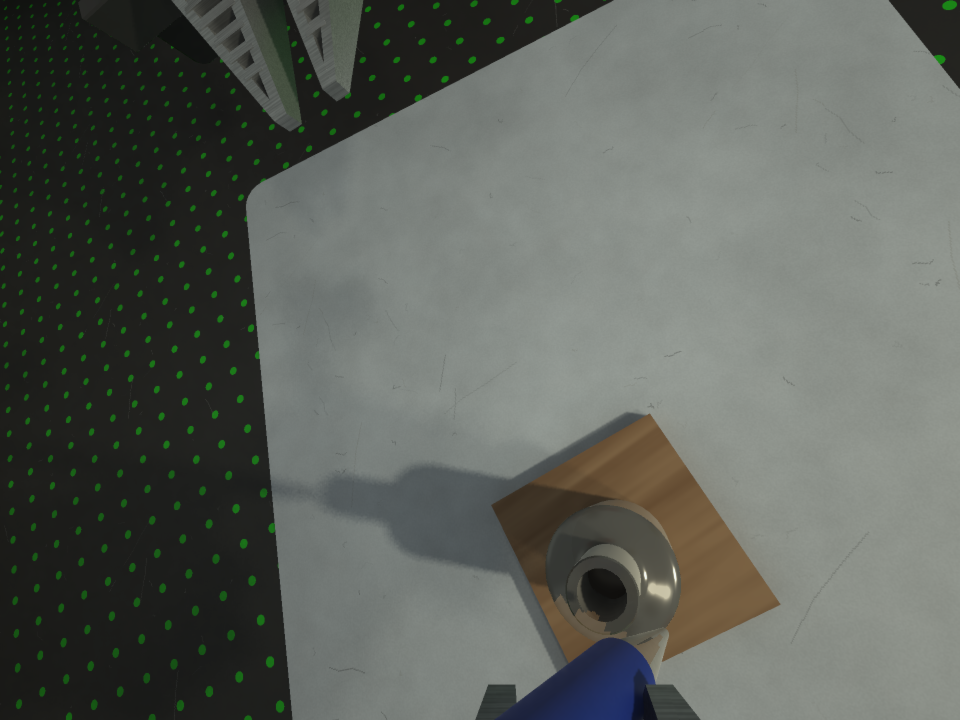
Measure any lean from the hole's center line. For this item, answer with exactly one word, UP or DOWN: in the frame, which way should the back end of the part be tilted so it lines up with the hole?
UP
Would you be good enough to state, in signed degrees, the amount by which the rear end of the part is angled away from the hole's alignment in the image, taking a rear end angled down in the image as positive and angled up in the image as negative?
+2.0°
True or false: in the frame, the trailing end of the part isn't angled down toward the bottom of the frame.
False
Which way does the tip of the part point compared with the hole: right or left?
Right
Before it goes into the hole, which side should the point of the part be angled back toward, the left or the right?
It should be angled back toward the left.
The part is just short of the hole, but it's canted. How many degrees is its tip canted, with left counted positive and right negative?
-17.6°
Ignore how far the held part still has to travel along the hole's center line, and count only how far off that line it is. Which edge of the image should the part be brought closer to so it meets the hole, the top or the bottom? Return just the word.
top
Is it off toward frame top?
No
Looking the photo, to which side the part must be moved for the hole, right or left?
Left
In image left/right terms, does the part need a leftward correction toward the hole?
Yes
